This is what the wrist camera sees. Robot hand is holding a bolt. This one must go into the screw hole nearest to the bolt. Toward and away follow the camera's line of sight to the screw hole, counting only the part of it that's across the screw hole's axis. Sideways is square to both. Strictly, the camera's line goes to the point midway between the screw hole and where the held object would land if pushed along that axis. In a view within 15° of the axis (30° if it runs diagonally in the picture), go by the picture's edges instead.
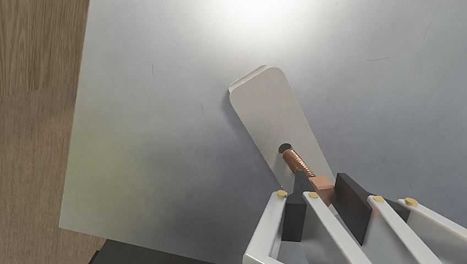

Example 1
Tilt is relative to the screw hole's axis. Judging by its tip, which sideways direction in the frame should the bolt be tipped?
Right
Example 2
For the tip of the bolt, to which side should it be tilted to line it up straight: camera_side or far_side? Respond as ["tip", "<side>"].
["tip", "far_side"]
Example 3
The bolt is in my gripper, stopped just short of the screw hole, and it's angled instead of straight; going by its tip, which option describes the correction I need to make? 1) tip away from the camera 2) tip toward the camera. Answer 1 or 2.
1
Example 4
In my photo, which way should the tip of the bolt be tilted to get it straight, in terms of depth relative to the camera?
Away from the camera
